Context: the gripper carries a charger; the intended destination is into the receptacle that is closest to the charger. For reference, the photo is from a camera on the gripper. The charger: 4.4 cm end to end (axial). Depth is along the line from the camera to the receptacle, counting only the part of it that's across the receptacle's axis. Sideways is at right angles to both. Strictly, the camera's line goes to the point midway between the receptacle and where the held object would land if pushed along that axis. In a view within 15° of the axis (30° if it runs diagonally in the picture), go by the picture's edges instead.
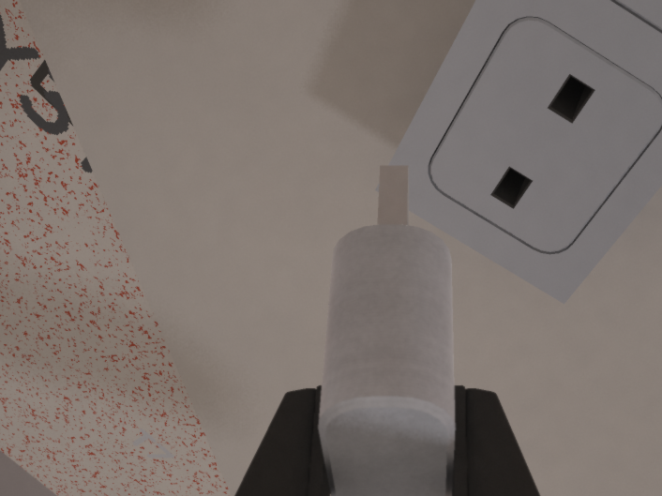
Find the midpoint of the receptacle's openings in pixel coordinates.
[539, 145]
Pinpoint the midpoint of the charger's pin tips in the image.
[396, 232]
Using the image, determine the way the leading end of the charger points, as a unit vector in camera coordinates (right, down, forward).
[0.00, -0.81, 0.58]
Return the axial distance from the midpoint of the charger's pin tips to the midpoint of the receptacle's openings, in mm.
42.2
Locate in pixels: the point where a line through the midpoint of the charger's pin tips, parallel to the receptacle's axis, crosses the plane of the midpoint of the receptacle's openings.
[466, 115]
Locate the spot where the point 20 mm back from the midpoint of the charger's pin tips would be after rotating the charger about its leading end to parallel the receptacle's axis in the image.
[352, 307]
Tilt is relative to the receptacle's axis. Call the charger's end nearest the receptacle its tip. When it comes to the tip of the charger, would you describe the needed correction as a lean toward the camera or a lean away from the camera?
Away
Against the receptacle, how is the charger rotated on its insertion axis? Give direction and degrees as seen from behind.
Anticlockwise 24°
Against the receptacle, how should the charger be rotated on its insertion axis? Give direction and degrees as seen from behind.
Clockwise 24°
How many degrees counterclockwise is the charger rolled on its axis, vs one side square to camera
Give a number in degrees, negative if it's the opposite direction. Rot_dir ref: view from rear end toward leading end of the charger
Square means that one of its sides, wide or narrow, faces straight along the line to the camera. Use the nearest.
3
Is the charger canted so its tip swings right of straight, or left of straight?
Left
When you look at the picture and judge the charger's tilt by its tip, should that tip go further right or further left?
The tip should go further right.
